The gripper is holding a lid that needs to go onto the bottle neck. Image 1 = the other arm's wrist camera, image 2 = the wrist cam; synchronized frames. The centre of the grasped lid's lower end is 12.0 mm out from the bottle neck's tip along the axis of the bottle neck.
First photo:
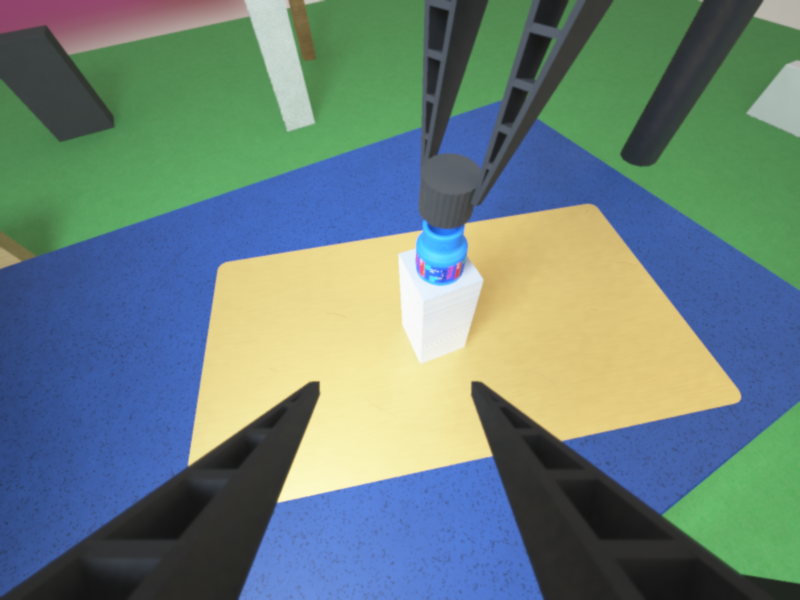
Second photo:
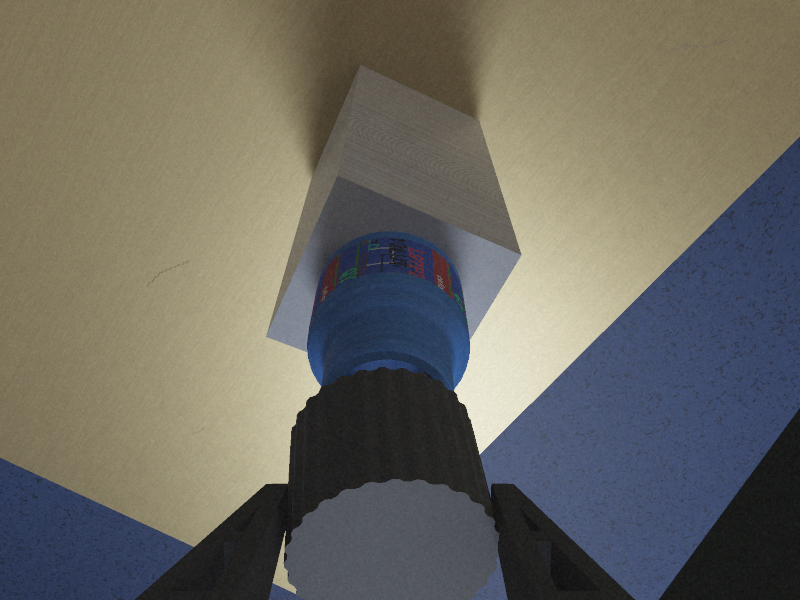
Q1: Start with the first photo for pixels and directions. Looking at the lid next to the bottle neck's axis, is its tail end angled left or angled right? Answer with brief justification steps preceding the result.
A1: Leading end at (445,208)
20 mm back along its center line: (449,184)
If it were straight, that would be at (447,182)
The difference has a component of 1.9 px right
At about 1.67 px/mm, that's 1.9 / 1.67 = 1.1 mm
Its tail end leans asin(1.1 / 20) = 3° that way, so its leading end points left
Answer: Right

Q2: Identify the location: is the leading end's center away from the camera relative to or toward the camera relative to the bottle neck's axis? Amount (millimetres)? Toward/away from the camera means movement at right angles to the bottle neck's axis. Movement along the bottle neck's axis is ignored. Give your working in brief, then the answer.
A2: The first photo: leading end at (445,208), bottle neck at (444,223)
The second photo: leading end at (382,440), bottle neck at (387,405)
Let g be the gap along the axis, d the offset away from the first photo's camera, and s the offset to the right in the first photo
s ≈ -0.2 mm
In the first photo it looks 9.6 mm out along the axis: 0.73 g + 0.69 d = 9.6
In the second photo it looks 6.7 mm out along the axis: 0.61 g - 0.63 d - 0.48 s = 6.7
Solving: g = 12.0 mm, d = 1.2 mm
Answer: Away, 1.2 mm

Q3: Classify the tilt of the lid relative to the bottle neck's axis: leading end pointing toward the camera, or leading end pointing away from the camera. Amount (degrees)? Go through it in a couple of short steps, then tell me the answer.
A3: If it were straight, the lid would be seen about 49° from end-on
It's seen about 45° from end-on
Its tail end leans 49 - 45 = 4° toward the camera, so its leading end points away from the camera
Answer: Away, 4°

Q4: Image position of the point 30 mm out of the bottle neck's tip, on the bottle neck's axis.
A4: (447,186)

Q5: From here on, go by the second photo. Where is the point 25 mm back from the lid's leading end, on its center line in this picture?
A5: (392,542)

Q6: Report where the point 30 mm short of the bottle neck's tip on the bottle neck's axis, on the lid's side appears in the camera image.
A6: (384,512)

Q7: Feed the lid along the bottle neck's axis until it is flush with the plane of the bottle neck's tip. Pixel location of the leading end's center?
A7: (383,402)

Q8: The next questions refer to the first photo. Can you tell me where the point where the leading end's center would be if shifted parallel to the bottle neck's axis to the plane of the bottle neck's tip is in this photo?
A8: (443,222)
